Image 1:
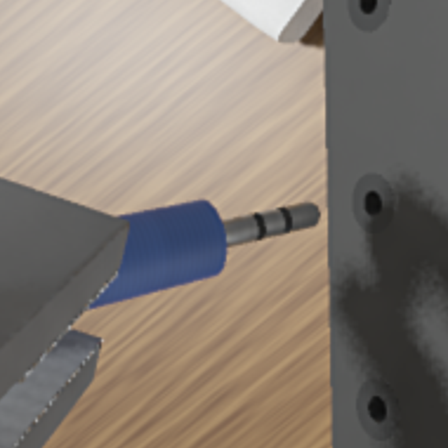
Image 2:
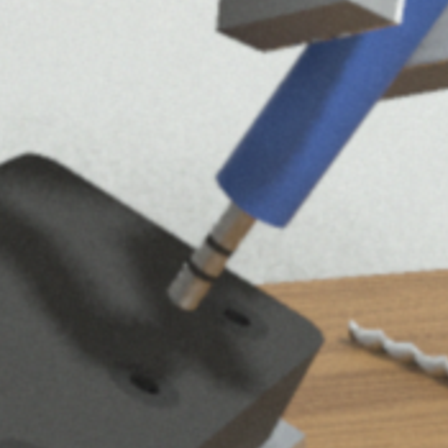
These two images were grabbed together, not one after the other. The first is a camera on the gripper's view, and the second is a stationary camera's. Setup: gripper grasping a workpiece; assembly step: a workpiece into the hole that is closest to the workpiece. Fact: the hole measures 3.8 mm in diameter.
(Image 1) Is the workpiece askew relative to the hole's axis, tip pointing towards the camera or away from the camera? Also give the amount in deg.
Towards, 8°
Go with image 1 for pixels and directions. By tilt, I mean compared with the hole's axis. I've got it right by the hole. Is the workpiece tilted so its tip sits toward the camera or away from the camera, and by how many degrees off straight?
Tip toward the camera, 8°
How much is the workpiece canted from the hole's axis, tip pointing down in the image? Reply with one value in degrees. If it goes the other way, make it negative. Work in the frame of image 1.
-5
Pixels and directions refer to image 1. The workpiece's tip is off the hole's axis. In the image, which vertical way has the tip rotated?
Up
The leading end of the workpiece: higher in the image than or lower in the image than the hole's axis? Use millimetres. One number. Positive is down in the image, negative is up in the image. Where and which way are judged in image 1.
0.2
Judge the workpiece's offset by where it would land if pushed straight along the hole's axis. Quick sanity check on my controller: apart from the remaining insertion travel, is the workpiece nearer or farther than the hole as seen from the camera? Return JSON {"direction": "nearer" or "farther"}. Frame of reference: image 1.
{"direction": "nearer"}
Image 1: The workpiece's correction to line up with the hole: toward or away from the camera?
Away
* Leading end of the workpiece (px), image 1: (315, 213)
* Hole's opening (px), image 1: (373, 203)
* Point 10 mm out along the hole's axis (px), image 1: (313, 211)
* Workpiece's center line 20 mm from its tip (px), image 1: (153, 250)
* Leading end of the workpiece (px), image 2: (178, 303)
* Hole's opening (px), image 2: (144, 384)
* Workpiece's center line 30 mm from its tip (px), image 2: (340, 74)
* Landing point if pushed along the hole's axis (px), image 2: (139, 380)
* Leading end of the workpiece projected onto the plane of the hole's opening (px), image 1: (377, 204)
